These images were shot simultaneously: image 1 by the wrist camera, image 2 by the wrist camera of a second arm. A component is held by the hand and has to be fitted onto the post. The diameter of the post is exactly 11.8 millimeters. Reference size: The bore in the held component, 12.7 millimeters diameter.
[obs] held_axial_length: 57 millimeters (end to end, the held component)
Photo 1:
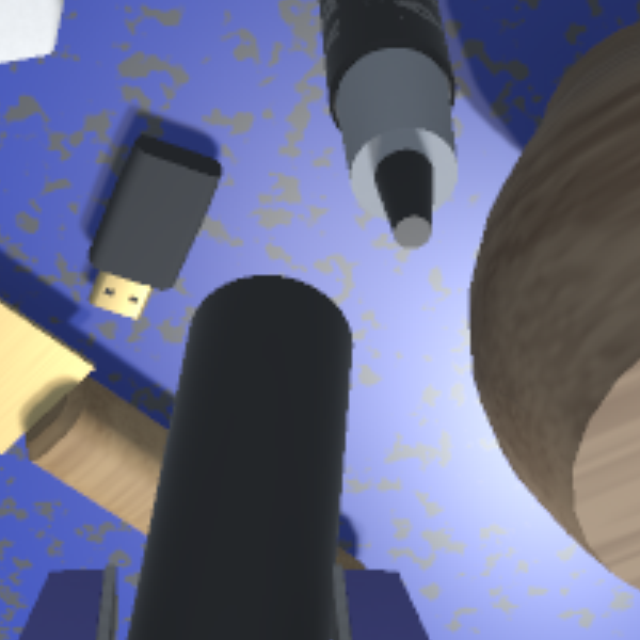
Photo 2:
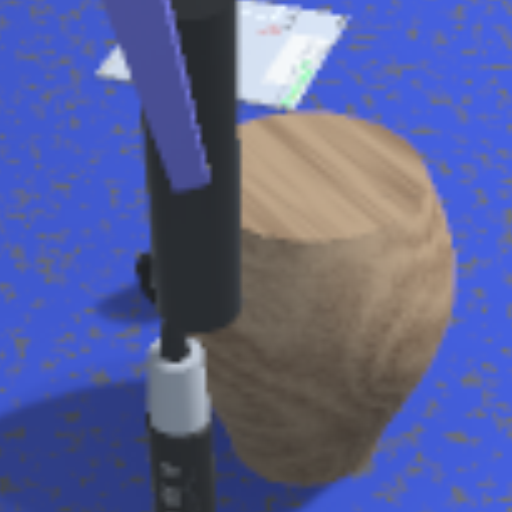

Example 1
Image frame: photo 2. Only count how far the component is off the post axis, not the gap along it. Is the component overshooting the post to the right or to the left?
right
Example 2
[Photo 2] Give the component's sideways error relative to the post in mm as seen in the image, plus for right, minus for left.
+4.8 mm
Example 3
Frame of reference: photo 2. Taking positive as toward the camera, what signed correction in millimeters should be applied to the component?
-13.5 mm
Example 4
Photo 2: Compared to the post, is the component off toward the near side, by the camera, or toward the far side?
Toward the near side, 13.5 mm.
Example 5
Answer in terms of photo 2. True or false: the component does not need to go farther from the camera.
False
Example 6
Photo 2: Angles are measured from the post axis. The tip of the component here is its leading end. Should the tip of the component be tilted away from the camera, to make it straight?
No
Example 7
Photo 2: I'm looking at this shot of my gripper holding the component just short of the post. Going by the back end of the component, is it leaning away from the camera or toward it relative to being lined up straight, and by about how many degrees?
Toward the camera, 6°
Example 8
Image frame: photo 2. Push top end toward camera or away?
away
